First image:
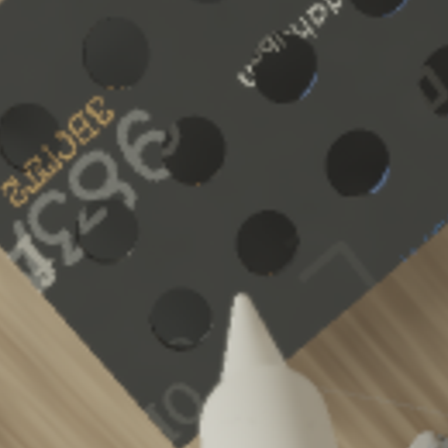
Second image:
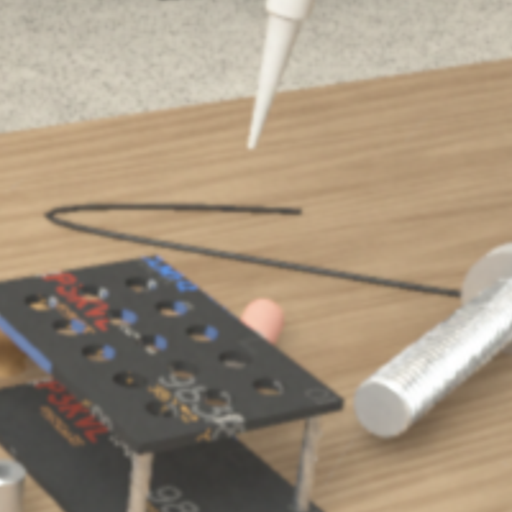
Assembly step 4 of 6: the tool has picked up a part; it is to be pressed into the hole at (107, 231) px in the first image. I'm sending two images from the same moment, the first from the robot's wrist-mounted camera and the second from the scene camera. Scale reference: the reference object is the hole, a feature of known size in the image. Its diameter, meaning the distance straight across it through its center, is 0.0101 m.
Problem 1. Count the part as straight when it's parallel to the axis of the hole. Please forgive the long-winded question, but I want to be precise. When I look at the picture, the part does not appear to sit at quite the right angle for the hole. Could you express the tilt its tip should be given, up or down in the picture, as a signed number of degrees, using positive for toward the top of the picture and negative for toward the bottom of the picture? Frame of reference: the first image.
-7°
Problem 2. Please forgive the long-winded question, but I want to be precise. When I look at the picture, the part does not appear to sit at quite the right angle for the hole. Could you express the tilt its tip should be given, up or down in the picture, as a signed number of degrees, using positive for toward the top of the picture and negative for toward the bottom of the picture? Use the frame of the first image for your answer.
-7°
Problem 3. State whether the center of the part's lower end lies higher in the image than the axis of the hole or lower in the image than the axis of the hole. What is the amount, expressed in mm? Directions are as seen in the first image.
higher, 0.7 mm
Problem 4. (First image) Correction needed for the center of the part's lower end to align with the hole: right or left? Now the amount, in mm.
left, 19.2 mm
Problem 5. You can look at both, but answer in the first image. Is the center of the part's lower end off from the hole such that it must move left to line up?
yes
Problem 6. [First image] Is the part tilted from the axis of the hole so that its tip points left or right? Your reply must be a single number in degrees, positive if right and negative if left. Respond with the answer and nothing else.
-1
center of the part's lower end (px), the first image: [241, 302]
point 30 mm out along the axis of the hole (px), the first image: [96, 259]
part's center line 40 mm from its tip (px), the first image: [264, 429]
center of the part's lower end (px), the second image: [251, 147]
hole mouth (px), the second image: [217, 397]
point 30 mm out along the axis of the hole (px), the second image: [229, 302]
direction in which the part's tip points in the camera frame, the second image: [-0.20, 0.87, 0.45]
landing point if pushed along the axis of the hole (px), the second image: [223, 366]
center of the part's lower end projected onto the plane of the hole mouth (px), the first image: [228, 226]
